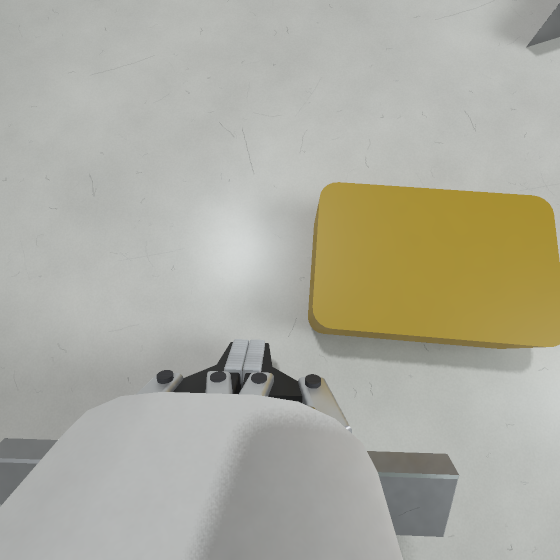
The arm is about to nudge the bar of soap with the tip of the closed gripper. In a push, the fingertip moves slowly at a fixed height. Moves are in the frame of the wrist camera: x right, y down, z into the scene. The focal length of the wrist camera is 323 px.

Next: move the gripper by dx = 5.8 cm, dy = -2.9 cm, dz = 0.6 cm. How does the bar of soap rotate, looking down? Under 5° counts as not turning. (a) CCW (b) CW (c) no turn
c

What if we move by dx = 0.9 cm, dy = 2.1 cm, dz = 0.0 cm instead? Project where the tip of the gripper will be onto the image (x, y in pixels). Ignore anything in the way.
(273, 414)
